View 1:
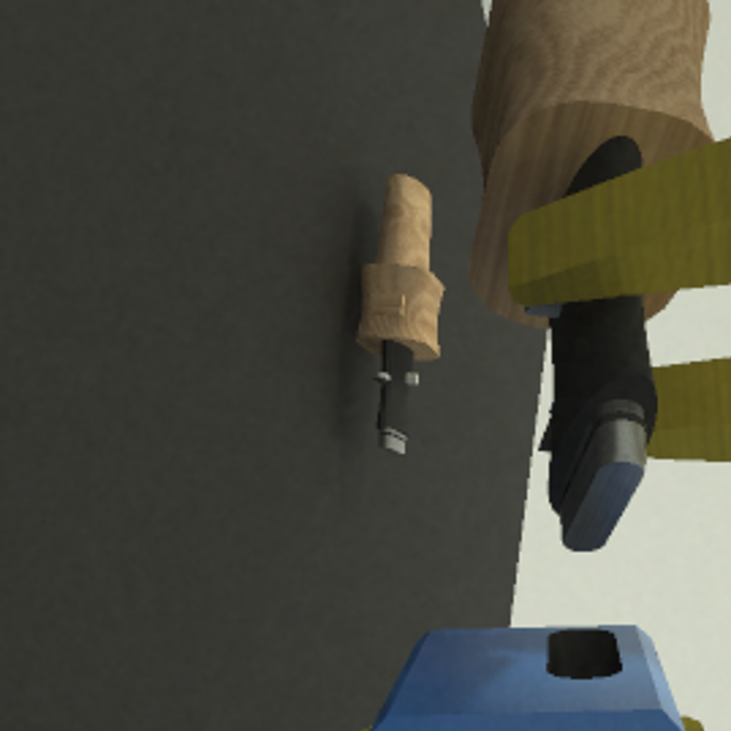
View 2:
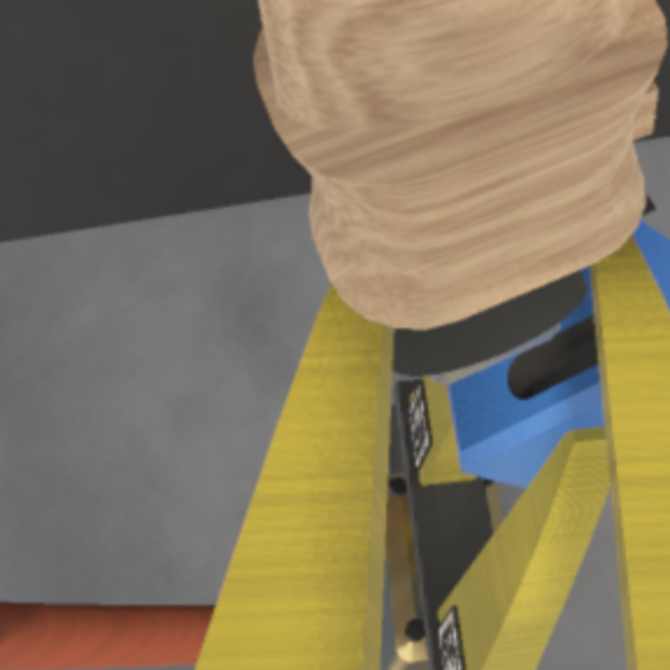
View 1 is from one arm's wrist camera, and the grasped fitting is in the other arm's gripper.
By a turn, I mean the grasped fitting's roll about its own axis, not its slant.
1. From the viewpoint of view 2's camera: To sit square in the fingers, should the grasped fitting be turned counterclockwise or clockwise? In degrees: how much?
clockwise, 23 deg
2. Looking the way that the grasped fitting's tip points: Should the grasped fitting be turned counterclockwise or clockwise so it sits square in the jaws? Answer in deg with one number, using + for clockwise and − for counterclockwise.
23
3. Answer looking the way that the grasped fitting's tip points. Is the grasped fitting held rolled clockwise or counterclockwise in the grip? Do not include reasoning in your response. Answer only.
counterclockwise
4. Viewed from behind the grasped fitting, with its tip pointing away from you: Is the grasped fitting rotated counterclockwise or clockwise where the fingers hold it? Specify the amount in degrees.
counterclockwise, 23 deg
